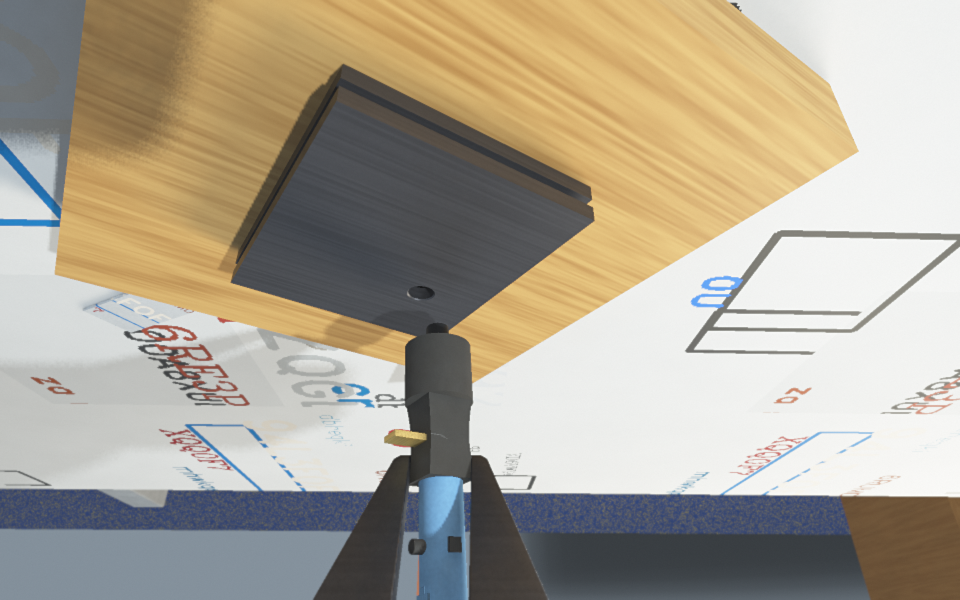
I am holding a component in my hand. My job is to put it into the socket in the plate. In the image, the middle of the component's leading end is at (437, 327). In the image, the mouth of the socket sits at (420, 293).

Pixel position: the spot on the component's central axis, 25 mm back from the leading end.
(439, 430)

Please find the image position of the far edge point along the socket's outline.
(420, 300)

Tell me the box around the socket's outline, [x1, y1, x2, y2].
[408, 286, 433, 300]

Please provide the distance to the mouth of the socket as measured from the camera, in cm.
14.3 cm

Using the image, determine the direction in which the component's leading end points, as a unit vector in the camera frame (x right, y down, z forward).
[-0.06, -0.86, 0.51]

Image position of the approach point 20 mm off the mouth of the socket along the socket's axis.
(416, 371)

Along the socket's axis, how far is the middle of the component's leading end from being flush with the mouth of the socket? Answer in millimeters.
6.7 mm

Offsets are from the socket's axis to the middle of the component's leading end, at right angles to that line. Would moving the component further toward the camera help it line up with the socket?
Yes

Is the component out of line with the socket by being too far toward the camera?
No

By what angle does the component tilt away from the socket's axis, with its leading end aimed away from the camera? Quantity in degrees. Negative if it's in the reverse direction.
0

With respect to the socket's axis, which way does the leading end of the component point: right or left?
Left

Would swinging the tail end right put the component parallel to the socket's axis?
No
